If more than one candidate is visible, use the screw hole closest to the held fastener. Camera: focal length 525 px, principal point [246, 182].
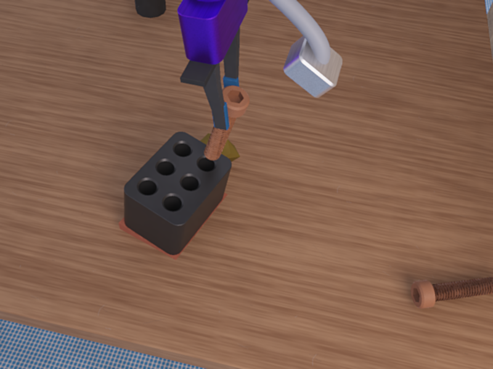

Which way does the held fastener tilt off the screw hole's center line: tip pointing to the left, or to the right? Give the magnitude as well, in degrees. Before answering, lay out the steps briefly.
Tip at [212, 153]
50 mm back along its center line: [221, 130]
If it were straight, that would be at [217, 126]
The difference has a component of 4.4 px to the right
At about 0.9 px/mm, that's 4.4 / 0.9 = 4.9 mm
Its tail end leans asin(4.9 / 50) = 6° that way, so its tip points to the left
Answer: left, 6°
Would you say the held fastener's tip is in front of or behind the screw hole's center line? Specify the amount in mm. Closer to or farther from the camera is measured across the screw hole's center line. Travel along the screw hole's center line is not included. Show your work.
Tip at [212, 153], screw hole at [206, 163]
Gap along the axis ≈ 10.6 mm
Pushed straight in, it lands at [210, 158]
Its miss has a component of 5.4 px away from the viewer
Scale that way ≈ 0.66 px/mm
Offset = 5.4 / 0.66 = 8.2 mm
Answer: behind, 8.2 mm
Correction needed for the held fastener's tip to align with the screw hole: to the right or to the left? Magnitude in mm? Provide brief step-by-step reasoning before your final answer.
Tip at [212, 153], screw hole at [206, 163]
Gap along the axis ≈ 10.6 mm
Pushed straight in, it lands at [210, 158]
Its miss has a component of 3.2 px to the right
Scale that way ≈ 0.84 px/mm
Offset = 3.2 / 0.84 = 3.8 mm
Answer: left, 3.8 mm
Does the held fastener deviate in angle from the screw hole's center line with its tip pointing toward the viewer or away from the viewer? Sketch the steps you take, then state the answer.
If it were straight, the held fastener would be seen about 38° from end-on
It's seen about 34° from end-on
Its tail end leans 38 - 34 = 4° toward the viewer, so its tip points away from the viewer
Answer: away
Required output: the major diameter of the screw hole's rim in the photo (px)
17 px
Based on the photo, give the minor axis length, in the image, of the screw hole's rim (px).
14 px
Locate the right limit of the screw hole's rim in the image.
[215, 165]
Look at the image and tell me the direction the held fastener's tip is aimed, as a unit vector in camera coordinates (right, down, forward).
[-0.27, 0.47, 0.84]
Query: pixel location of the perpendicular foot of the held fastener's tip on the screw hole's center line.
[207, 158]
